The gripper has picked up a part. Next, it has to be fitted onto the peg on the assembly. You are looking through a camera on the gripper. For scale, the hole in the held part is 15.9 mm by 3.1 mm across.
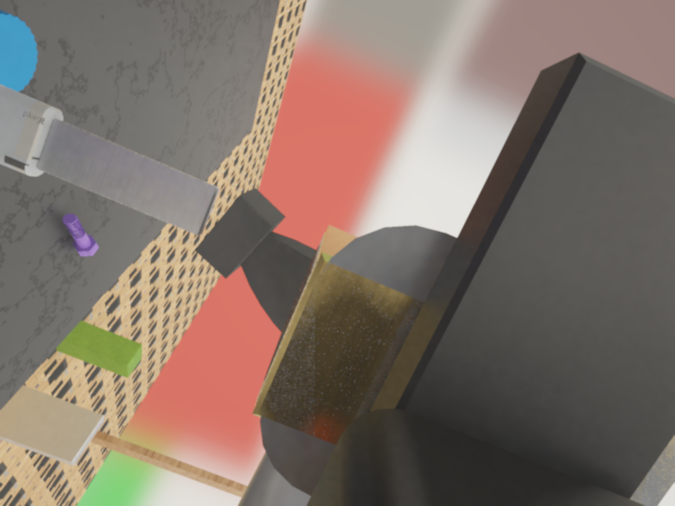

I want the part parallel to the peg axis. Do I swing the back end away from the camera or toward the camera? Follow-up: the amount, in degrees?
Toward, 2°
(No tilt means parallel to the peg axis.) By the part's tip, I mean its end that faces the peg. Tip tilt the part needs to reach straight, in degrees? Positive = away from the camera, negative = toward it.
+2°
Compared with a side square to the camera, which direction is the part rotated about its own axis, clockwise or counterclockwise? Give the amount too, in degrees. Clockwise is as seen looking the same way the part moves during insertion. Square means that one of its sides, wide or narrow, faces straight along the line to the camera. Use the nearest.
Counterclockwise, 30°
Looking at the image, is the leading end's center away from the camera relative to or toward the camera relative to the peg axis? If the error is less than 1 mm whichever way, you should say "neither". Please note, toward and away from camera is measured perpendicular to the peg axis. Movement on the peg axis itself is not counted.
neither
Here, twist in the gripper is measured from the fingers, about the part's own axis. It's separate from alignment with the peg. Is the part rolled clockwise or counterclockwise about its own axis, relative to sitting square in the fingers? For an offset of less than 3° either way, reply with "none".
Counterclockwise
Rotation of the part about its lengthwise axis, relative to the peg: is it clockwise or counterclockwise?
Counterclockwise
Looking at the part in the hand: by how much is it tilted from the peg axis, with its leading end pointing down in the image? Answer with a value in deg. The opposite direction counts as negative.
-21
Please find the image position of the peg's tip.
(210, 212)
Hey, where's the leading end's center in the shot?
(224, 218)
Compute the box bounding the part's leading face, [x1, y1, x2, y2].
[193, 186, 256, 250]
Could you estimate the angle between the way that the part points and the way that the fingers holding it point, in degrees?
87°
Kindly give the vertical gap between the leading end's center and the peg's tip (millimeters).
5 mm
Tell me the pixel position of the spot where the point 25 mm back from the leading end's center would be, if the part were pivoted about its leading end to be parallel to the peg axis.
(302, 251)
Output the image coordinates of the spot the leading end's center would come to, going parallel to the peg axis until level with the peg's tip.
(210, 212)
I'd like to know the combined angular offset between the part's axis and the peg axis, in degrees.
21°
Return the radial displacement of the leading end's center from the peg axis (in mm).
0 mm
